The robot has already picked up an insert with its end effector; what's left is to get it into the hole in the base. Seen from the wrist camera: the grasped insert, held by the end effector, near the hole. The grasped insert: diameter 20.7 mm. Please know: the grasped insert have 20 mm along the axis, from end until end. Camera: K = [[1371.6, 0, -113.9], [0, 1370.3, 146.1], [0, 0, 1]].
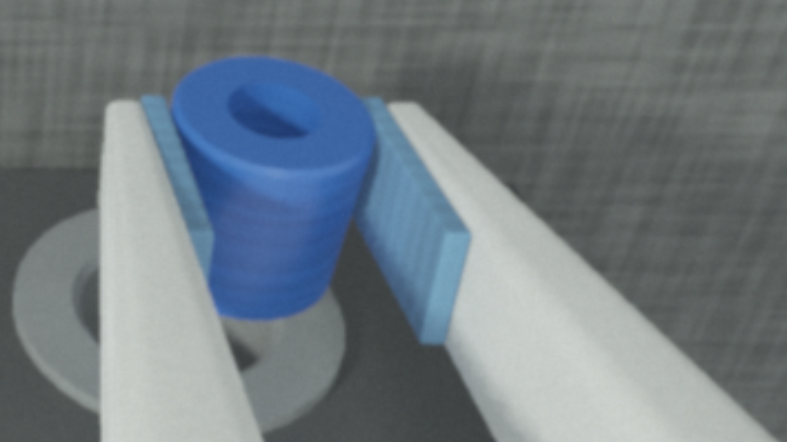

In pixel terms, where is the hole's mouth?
[177, 304]
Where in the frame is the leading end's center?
[237, 254]
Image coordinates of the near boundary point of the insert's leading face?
[224, 316]
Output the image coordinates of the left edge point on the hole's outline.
[83, 282]
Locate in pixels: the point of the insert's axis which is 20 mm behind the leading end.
[273, 113]
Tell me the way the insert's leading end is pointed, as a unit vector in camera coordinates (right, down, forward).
[-0.03, 0.78, 0.63]
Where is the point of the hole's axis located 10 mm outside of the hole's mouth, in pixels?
[190, 238]
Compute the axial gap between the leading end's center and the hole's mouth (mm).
8.3 mm
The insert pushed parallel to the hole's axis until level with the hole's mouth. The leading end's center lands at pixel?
[224, 308]
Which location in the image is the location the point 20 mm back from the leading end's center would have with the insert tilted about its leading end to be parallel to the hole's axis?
[270, 108]
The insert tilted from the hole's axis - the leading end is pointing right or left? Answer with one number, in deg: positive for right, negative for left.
-1
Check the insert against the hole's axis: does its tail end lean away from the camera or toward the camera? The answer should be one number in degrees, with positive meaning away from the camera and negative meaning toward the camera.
-2
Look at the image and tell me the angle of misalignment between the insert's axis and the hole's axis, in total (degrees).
2°
